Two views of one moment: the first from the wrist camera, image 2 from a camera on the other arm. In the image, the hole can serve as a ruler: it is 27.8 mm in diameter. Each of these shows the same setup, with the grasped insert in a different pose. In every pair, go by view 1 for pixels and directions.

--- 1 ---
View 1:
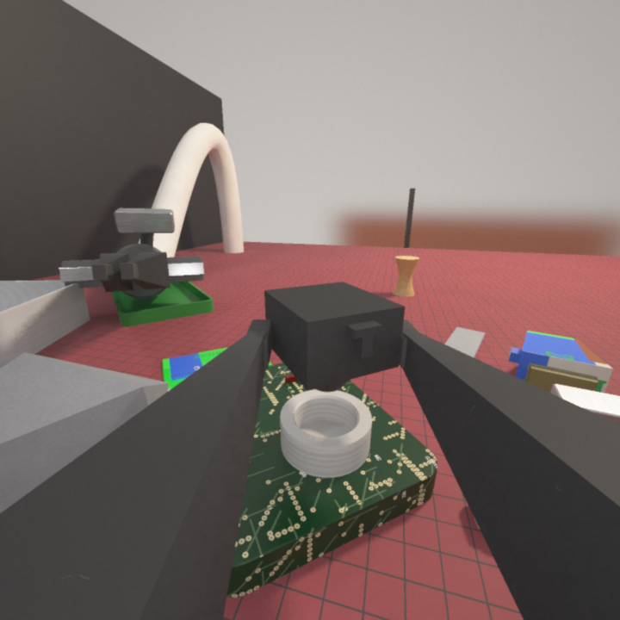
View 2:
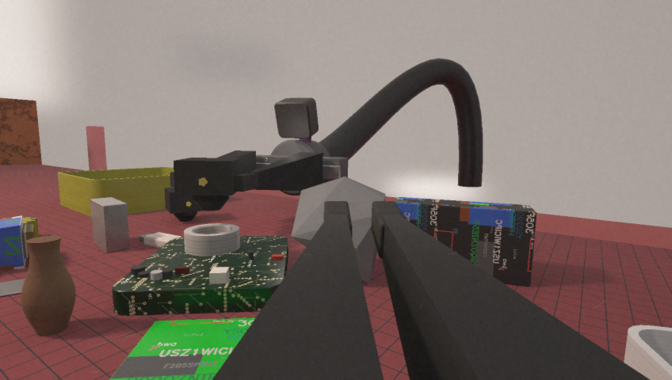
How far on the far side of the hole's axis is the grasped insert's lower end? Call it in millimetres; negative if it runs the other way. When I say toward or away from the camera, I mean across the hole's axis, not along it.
0
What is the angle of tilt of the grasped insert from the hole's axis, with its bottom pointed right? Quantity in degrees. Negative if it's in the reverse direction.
+0.1
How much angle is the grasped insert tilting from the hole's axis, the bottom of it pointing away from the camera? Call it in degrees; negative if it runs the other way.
+0.1

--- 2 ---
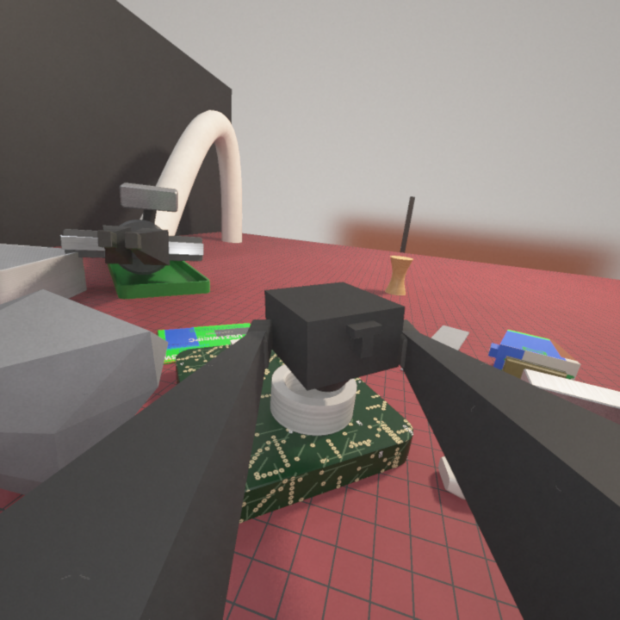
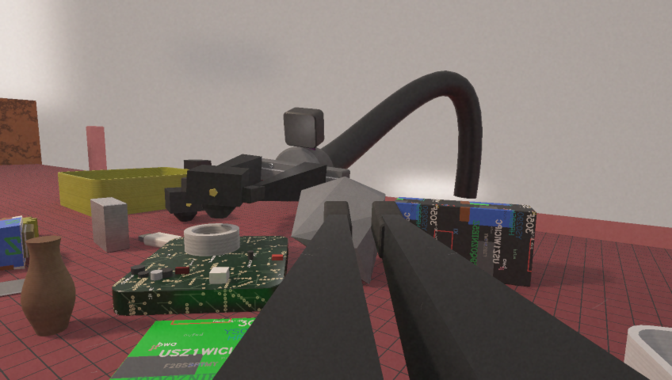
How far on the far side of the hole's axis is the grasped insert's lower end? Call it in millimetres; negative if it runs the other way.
-13
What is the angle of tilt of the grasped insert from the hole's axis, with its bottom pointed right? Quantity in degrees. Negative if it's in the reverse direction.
+4.8
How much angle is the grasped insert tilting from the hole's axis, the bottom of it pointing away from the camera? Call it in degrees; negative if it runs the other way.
+0.5

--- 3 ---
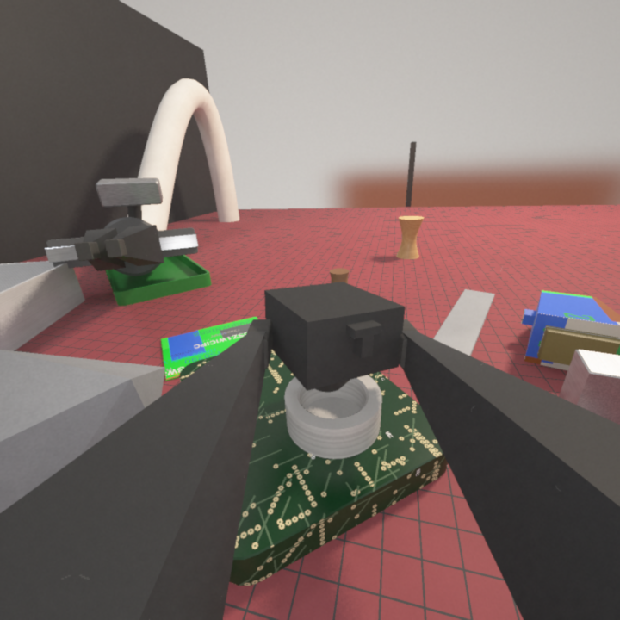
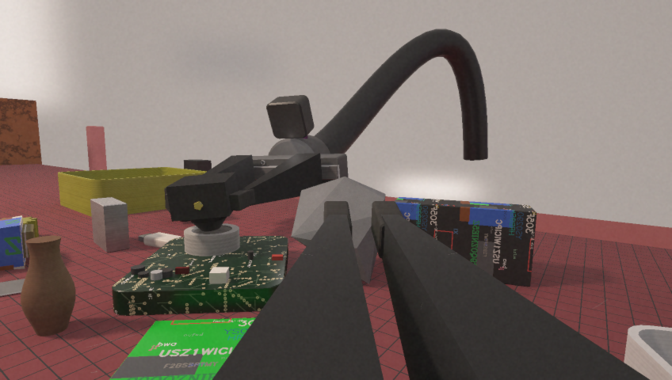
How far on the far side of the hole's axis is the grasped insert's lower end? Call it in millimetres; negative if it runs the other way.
+4
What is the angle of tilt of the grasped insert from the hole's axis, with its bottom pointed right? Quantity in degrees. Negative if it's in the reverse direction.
-2.5
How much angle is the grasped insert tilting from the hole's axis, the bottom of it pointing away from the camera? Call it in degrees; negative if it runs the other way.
-6.3

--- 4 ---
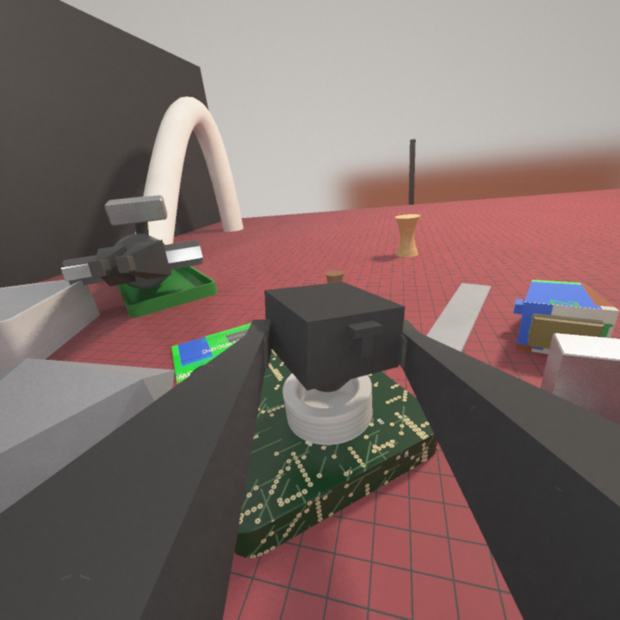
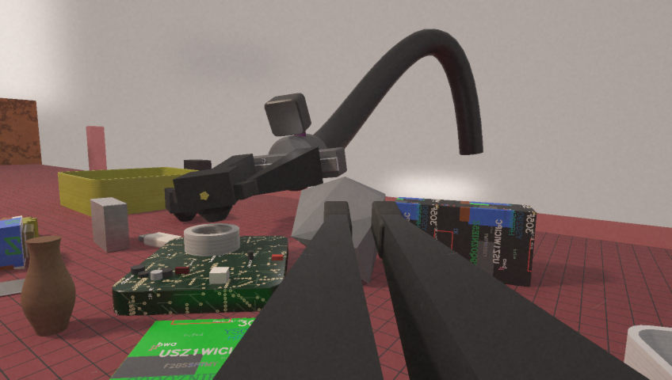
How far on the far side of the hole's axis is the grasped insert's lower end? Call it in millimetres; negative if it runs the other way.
-6
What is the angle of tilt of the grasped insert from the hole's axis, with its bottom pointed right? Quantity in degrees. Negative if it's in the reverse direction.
-6.5
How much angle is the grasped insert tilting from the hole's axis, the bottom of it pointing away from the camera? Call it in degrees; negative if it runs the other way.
-5.5

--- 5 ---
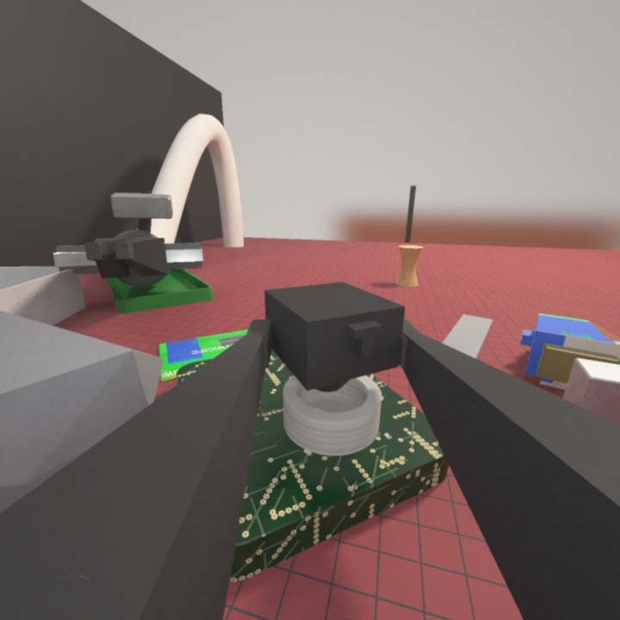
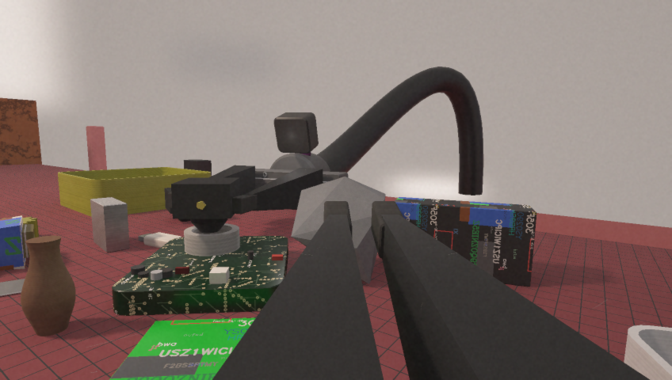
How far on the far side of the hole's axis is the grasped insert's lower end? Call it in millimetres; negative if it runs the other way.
+5
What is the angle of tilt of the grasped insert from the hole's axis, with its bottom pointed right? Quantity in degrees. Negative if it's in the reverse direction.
0.0
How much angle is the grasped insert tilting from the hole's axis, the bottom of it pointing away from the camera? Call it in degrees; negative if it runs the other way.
0.0

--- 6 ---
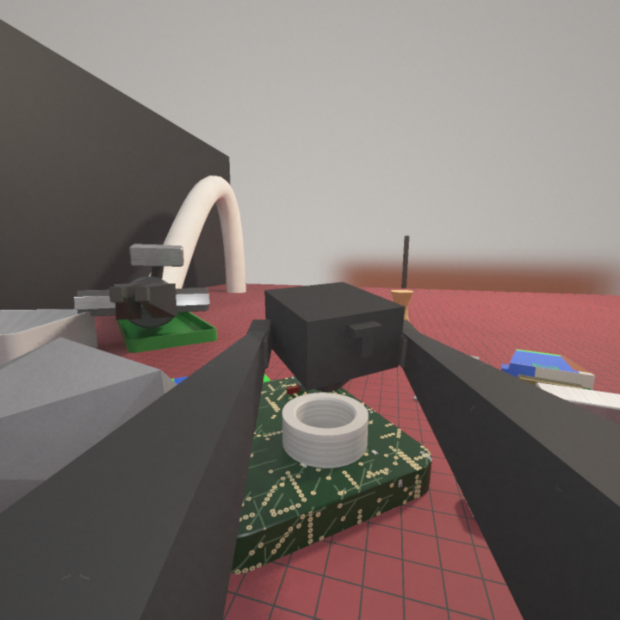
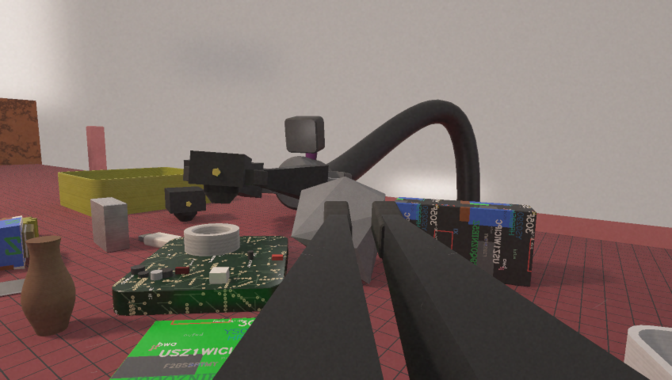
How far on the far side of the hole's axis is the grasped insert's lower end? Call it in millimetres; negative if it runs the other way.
-11
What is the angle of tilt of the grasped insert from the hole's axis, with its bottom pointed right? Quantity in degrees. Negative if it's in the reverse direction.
-0.6
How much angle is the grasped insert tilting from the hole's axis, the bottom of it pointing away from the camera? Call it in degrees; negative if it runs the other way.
+8.3
